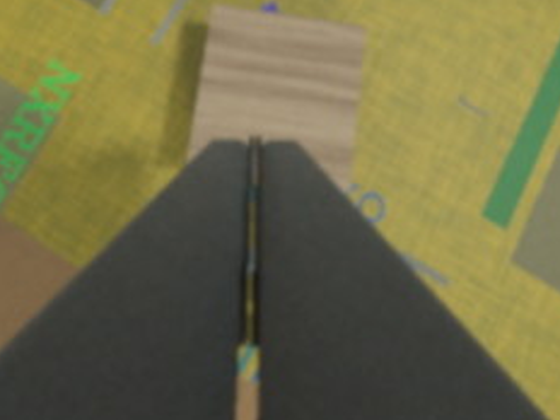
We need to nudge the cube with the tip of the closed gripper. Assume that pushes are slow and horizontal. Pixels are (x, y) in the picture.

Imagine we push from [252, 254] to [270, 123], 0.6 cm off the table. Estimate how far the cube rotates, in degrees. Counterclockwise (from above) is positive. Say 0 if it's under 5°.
0
